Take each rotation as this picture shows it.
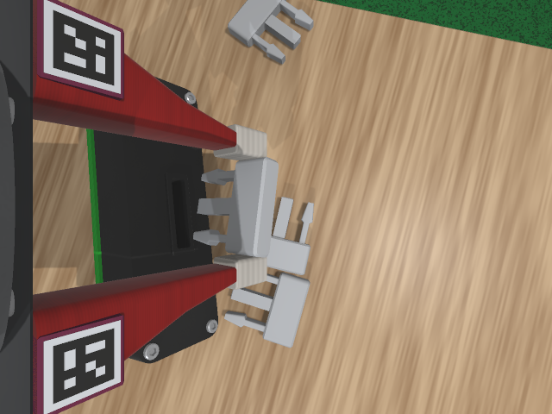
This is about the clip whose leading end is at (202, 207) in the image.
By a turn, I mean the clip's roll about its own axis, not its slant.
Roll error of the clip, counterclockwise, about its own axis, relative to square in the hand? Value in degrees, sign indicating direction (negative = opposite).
-9.4
